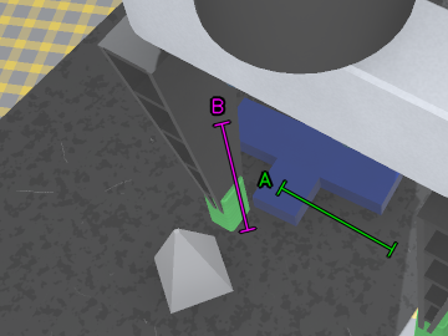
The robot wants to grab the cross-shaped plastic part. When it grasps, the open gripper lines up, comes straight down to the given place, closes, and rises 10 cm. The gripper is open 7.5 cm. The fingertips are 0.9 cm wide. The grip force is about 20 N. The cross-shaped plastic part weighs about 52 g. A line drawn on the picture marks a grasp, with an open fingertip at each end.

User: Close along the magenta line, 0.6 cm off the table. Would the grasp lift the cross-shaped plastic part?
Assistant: No
